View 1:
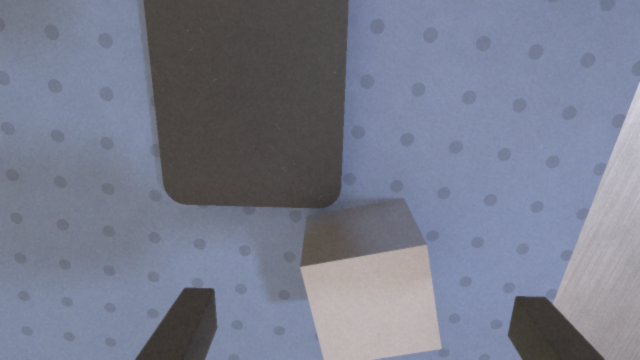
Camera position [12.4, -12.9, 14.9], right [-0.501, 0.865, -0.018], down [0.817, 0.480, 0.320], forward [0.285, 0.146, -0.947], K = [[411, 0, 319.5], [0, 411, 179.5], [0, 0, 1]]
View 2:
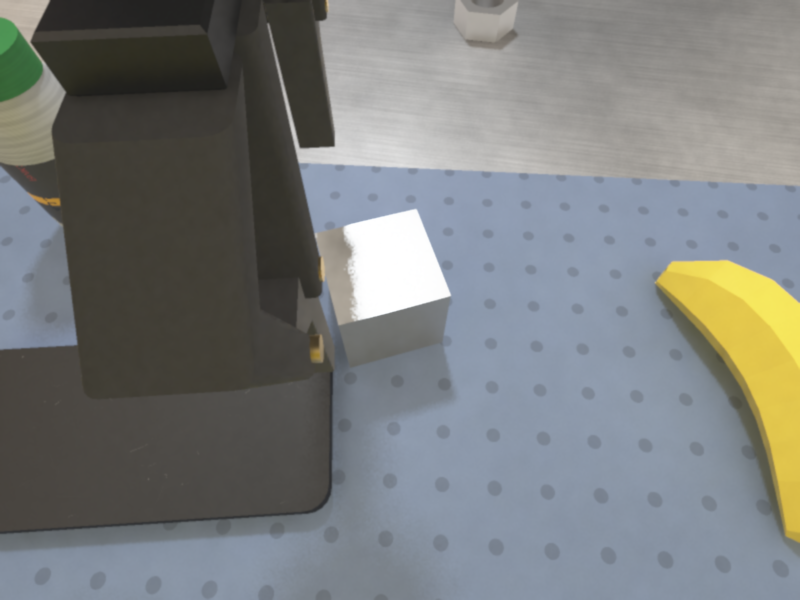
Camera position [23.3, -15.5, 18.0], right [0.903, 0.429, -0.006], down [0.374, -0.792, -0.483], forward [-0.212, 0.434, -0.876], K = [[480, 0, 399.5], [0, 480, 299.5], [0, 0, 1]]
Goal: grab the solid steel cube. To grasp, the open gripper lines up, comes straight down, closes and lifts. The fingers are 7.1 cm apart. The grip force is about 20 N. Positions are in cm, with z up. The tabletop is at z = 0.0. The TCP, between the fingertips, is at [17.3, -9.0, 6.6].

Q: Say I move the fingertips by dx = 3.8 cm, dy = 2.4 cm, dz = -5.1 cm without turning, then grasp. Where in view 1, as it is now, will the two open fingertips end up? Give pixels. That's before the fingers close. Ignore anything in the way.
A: [263, 327] and [444, 332]

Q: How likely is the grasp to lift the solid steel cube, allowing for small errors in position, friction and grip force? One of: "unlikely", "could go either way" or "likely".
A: unlikely
